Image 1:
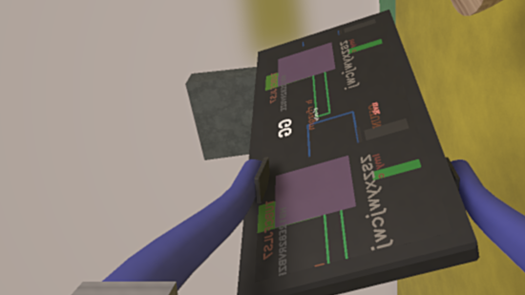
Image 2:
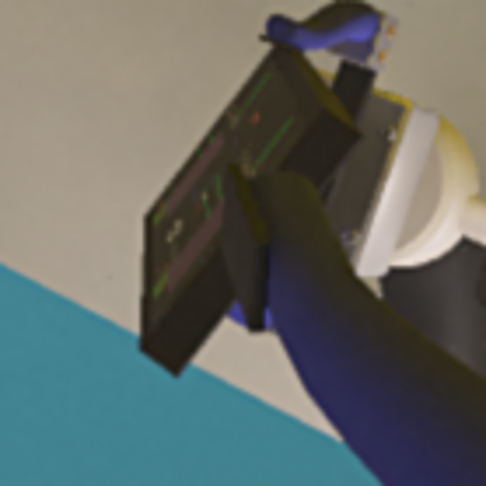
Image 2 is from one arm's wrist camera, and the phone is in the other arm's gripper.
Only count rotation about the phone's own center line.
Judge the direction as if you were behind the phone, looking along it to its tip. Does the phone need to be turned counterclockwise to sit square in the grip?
no
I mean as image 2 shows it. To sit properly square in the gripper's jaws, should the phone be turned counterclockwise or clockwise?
counterclockwise
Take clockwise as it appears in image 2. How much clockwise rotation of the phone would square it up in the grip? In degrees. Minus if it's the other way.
-16
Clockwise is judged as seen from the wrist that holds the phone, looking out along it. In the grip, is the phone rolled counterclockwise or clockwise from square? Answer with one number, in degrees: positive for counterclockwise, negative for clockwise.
16
